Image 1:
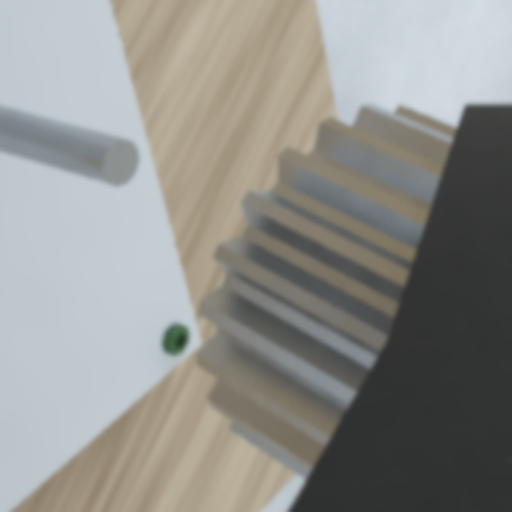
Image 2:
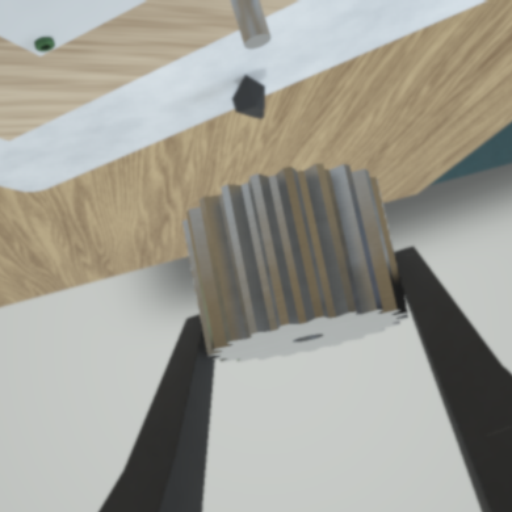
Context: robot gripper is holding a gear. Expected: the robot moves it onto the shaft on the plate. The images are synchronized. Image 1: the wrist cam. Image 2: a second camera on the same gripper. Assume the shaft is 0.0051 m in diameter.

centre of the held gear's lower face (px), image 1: (342, 276)
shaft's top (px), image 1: (121, 162)
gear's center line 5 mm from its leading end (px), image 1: (379, 295)
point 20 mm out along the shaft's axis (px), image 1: (267, 204)
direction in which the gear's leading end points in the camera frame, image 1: [-0.78, -0.31, 0.55]
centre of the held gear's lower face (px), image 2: (280, 207)
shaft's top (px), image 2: (257, 41)
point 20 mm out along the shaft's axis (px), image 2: (290, 147)
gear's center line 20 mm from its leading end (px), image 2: (303, 316)
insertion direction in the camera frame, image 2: [-0.29, -0.96, 0.03]
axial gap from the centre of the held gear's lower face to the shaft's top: 0.0298 m
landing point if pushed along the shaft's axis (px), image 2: (231, 49)
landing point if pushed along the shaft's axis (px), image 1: (119, 207)
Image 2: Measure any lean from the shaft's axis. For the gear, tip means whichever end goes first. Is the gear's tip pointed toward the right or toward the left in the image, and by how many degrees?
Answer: Toward the right, 5°
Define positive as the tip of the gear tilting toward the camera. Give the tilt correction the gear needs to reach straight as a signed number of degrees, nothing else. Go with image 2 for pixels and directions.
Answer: 8
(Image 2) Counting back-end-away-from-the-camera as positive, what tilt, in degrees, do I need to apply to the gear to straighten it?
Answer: 8 degrees
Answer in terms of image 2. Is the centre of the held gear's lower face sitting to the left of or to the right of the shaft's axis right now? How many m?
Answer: left, 0.0049 m
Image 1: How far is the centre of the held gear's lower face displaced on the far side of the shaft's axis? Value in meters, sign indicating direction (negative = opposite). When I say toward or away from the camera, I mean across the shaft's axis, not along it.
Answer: +0.0019
